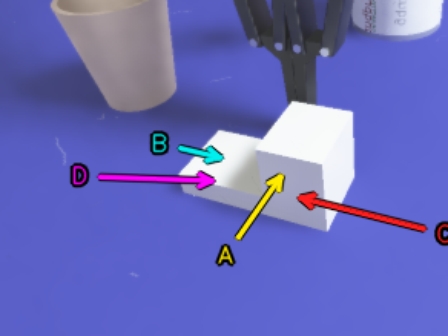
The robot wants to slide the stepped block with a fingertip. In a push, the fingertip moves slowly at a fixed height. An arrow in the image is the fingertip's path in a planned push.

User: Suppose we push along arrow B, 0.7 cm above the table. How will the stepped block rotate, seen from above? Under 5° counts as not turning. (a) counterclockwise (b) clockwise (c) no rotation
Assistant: c
